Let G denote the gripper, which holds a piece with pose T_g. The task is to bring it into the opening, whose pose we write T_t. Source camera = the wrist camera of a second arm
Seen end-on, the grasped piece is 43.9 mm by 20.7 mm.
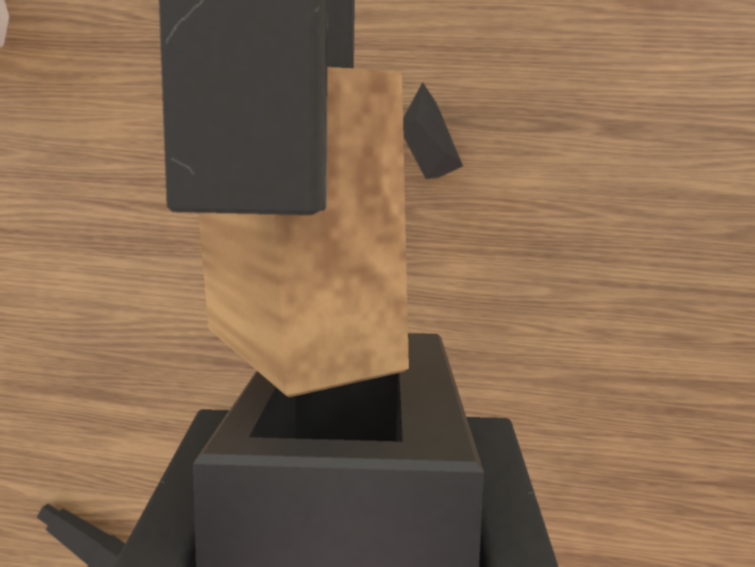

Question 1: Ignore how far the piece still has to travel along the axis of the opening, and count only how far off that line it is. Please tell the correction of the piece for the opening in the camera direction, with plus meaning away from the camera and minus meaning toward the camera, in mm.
-2.0 mm

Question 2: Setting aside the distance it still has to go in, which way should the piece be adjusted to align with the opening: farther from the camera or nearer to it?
Nearer

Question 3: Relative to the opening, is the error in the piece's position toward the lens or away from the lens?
Away from the lens

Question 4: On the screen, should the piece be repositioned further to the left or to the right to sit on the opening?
It should be repositioned further to the right.

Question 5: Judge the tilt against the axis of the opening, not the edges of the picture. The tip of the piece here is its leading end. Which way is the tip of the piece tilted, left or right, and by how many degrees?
Right, 3 degrees

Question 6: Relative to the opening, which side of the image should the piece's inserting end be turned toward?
Left

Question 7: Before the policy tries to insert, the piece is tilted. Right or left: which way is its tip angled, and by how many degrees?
Right, 3 degrees
